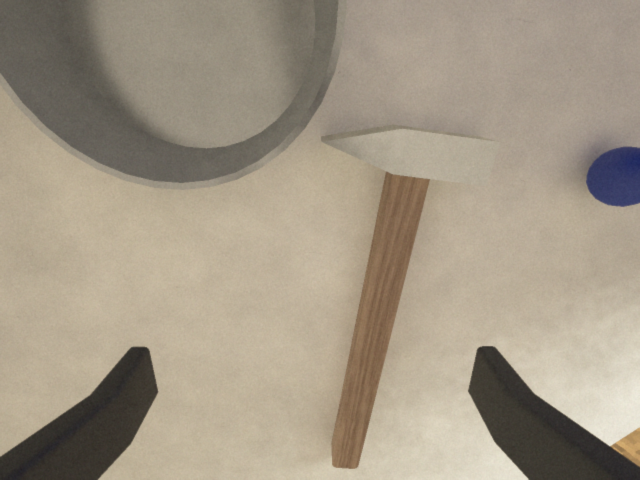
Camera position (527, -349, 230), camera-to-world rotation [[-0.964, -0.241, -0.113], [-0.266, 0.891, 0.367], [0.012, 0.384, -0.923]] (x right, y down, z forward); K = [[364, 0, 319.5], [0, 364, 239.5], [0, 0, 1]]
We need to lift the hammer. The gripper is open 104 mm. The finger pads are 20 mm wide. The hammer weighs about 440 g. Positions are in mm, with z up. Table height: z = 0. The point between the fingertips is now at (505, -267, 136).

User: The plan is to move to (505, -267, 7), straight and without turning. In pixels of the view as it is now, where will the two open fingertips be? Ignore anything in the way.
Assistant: (235, 229) and (393, 229)

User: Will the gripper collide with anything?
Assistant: Yes

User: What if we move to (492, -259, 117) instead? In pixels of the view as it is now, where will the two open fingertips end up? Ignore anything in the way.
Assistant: (206, 357) and (473, 356)

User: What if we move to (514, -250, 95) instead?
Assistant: (167, 329) and (400, 329)
